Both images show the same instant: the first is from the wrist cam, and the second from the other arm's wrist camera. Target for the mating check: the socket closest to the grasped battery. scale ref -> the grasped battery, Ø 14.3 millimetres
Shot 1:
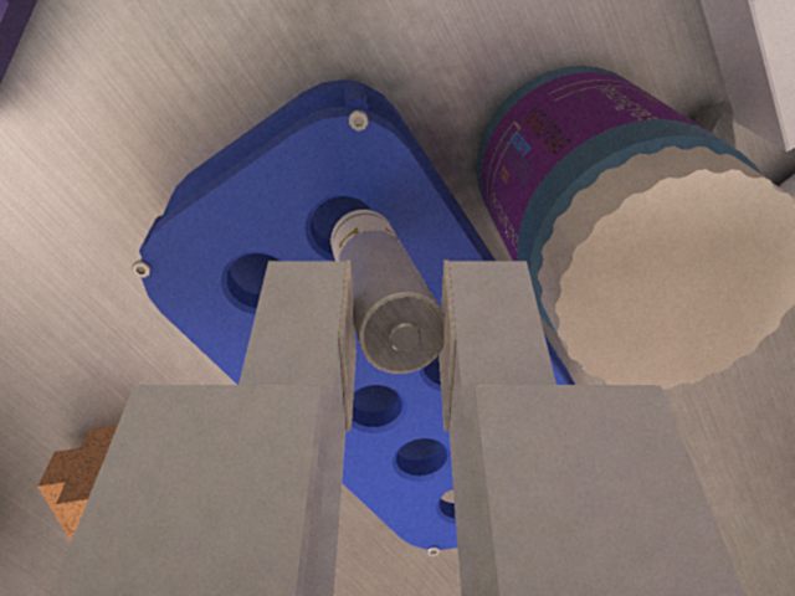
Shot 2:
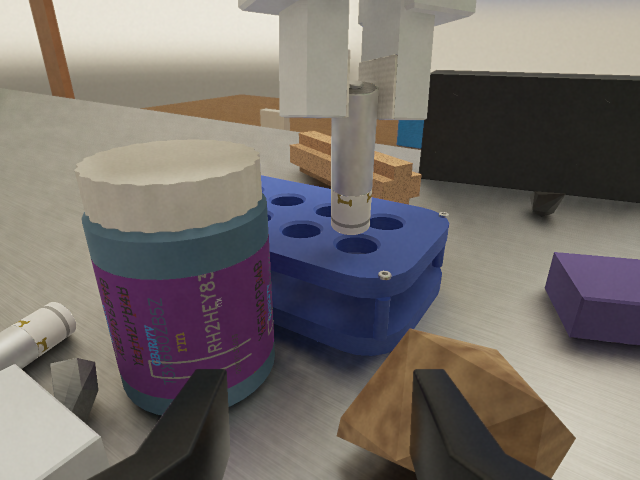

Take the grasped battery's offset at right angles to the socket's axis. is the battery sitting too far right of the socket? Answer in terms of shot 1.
yes
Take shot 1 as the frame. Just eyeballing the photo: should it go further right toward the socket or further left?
It should go further left.
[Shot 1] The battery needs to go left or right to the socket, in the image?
Left
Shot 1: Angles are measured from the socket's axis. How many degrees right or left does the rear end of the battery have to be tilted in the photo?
6° left.
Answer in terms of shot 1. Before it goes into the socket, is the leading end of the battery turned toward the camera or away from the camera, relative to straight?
away
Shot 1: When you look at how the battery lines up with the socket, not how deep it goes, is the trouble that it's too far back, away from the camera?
No
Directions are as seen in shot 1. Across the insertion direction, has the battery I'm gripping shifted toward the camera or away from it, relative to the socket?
It has shifted toward the camera.
